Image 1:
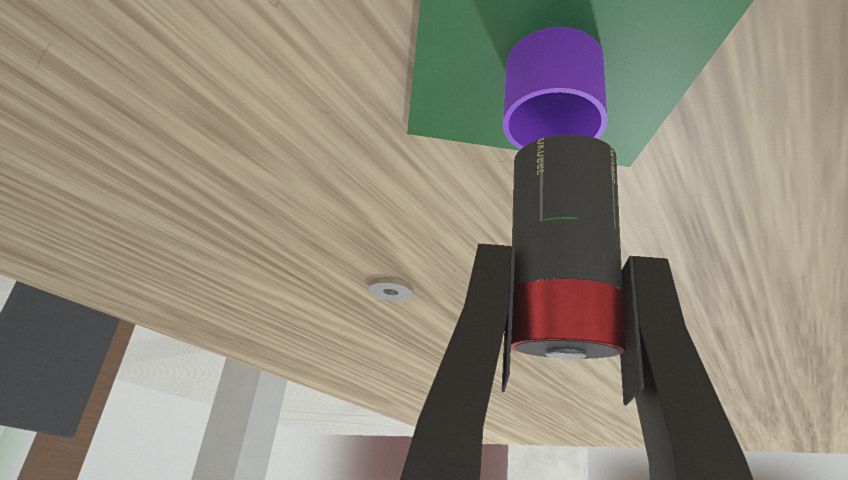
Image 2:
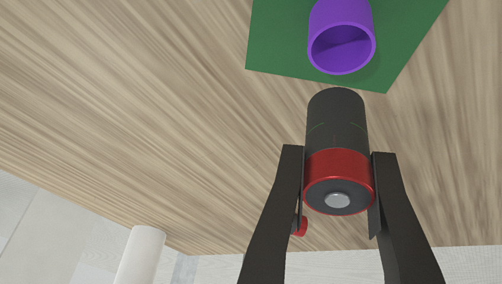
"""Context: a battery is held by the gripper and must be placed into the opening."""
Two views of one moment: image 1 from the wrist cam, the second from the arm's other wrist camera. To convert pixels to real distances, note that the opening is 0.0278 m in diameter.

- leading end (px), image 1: (564, 159)
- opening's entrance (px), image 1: (554, 124)
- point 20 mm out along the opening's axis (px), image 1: (554, 178)
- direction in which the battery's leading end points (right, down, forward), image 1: [0.08, -0.94, 0.34]
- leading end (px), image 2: (335, 108)
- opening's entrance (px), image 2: (340, 50)
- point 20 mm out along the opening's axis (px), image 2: (341, 80)
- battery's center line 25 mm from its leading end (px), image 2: (336, 148)
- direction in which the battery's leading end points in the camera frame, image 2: [0.16, -0.73, 0.66]
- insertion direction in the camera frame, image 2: [0.13, -0.82, 0.55]
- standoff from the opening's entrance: 24 mm
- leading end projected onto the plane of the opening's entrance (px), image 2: (334, 73)
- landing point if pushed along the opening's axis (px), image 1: (563, 91)
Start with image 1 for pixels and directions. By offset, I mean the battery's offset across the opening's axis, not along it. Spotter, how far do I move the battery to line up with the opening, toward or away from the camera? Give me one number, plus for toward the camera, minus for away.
-14 mm
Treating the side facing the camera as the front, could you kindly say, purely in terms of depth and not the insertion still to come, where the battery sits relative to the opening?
In front of it
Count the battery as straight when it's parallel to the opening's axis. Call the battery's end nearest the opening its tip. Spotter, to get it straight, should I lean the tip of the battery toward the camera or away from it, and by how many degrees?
Away from the camera, 8°
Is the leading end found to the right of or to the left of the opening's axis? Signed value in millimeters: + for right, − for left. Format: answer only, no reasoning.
3
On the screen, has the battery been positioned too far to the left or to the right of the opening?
It has been positioned too far to the right.
